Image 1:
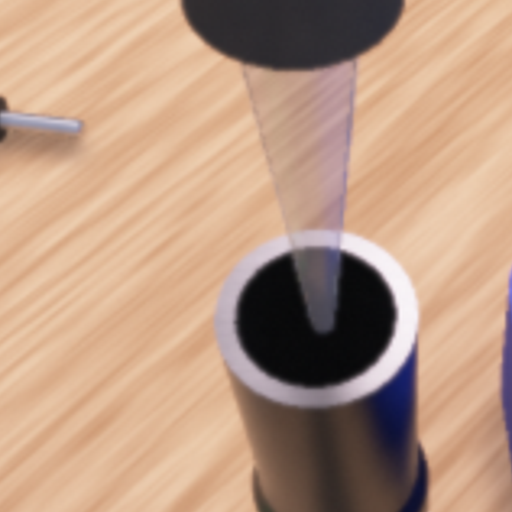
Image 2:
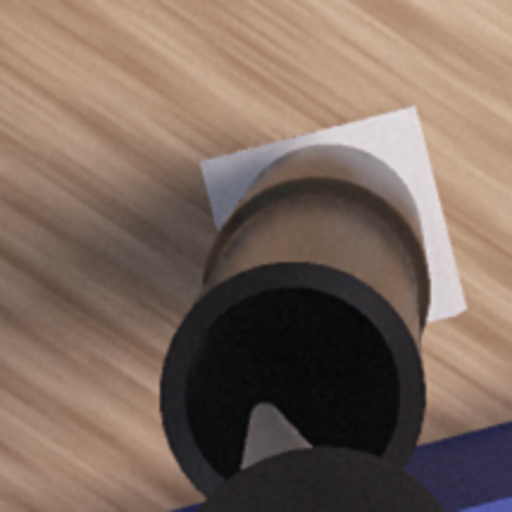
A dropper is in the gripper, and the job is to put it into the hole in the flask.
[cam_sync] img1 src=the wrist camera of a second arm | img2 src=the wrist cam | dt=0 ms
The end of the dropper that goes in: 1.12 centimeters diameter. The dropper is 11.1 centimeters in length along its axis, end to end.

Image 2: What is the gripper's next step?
Swing the dropper's tail end 8 degrees left, pivoting on its tip. Then guide it straight in.
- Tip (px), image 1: (322, 324)
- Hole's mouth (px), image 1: (316, 315)
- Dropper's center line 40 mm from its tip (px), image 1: (298, 44)
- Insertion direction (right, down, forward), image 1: [-0.08, 0.44, 0.90]
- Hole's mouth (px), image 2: (292, 395)
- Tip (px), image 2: (264, 416)
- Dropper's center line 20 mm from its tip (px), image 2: (283, 482)
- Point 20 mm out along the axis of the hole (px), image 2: (278, 459)
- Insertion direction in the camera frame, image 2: [-0.01, 0.03, 1.00]
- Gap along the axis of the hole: 0.0023 m
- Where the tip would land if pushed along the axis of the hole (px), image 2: (266, 409)
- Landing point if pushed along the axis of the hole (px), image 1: (324, 333)
